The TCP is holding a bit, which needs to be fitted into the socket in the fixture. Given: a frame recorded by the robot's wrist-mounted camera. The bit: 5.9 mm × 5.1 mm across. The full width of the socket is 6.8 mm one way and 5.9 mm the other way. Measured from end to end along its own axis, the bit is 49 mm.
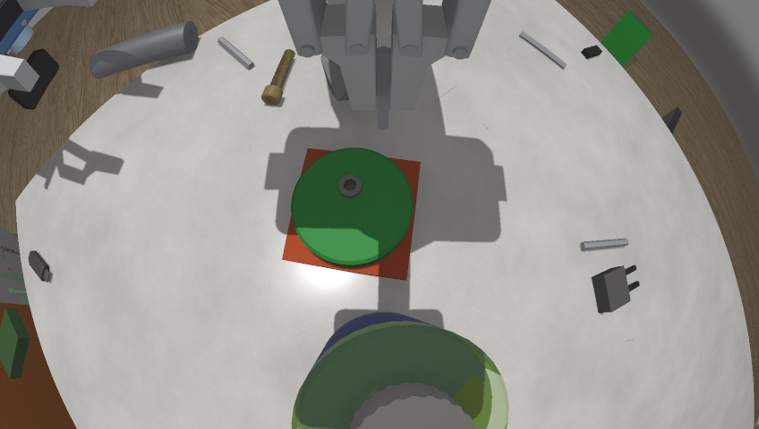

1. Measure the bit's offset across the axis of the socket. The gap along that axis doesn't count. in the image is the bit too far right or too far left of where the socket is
too far right
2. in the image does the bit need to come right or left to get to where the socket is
left
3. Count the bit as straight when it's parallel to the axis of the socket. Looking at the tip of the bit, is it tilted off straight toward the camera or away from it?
Toward
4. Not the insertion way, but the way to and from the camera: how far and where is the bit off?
24.8 mm too far from the camera
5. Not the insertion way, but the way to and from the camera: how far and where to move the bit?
24.8 mm closer to the camera
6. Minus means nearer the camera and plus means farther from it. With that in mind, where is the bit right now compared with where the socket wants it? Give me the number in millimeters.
+24.8 mm
